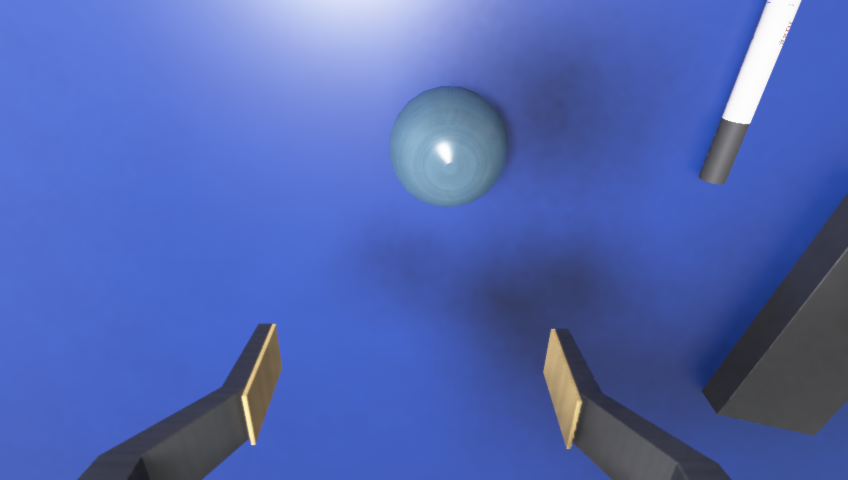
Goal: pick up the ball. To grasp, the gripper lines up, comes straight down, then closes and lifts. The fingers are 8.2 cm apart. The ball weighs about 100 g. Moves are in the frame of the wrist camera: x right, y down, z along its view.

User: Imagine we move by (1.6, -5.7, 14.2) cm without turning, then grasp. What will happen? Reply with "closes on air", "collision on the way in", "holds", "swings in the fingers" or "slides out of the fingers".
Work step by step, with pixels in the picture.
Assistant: Open fingertips: (376, 199) and (515, 201)
Their height above the table: 4.7 cm
Way in: clear.
The fingers overlap it by 1.6 cm from their tips.
They meet a corner or a slope.
That's too steep for friction to hold.
Answer: slides out of the fingers
